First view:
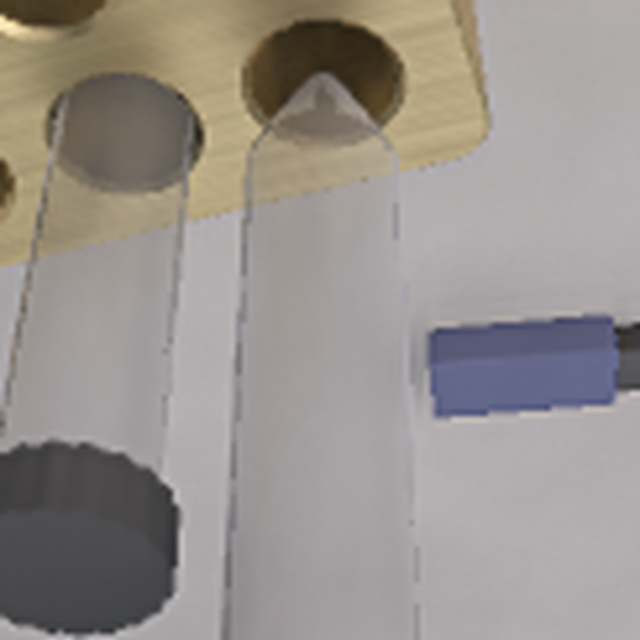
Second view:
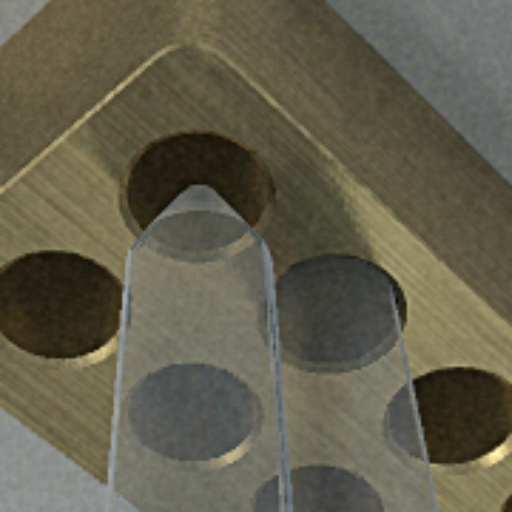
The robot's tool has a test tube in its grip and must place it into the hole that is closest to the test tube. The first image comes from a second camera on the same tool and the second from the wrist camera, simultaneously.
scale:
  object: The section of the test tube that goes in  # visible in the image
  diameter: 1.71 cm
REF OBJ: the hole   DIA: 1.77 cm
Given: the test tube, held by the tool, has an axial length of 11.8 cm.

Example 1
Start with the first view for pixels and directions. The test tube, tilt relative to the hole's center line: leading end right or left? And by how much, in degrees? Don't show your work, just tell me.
0 deg
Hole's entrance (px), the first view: (323, 85)
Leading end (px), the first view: (322, 87)
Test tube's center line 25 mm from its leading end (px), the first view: (322, 228)
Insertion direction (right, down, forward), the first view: [0.00, -0.72, 0.69]
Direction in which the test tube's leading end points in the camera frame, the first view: [0.00, -0.72, 0.69]
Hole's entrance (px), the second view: (196, 198)
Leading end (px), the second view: (199, 198)
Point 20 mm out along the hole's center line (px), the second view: (196, 295)
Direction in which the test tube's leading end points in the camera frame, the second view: [0.00, -0.48, 0.88]
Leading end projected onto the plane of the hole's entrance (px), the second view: (199, 197)
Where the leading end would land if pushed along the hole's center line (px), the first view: (322, 87)
